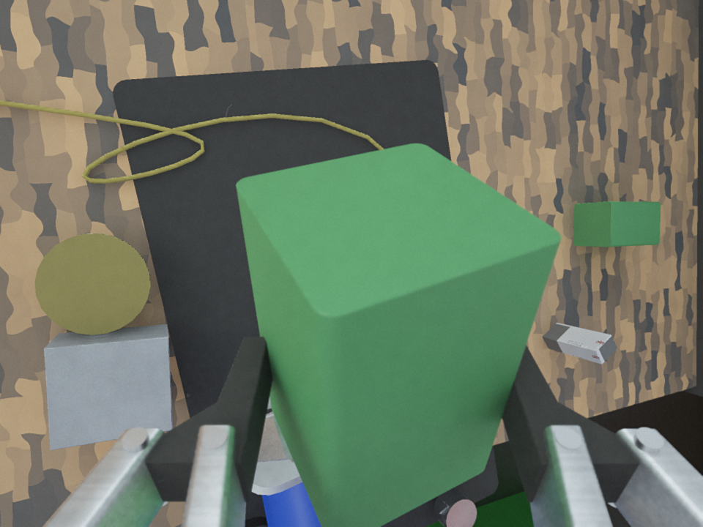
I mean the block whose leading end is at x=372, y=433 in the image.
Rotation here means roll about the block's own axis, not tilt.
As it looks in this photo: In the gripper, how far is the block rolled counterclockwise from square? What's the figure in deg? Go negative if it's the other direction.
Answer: 26.8
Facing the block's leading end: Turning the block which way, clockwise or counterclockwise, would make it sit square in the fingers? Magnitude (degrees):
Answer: 26.8° counterclockwise
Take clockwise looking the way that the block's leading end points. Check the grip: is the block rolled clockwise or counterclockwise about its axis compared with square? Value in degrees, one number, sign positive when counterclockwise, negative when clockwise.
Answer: 26.8
